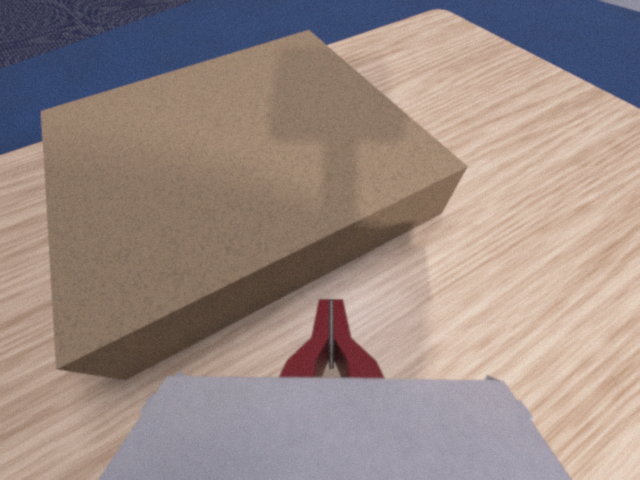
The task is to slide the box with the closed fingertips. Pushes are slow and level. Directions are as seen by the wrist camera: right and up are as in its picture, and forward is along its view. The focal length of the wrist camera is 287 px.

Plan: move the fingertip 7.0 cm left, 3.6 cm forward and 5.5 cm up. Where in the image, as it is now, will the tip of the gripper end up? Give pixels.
(209, 200)

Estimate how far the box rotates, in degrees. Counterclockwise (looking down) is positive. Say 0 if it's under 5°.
-16

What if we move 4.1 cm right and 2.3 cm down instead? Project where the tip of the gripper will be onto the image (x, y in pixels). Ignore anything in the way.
(419, 359)

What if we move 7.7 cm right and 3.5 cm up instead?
(497, 234)
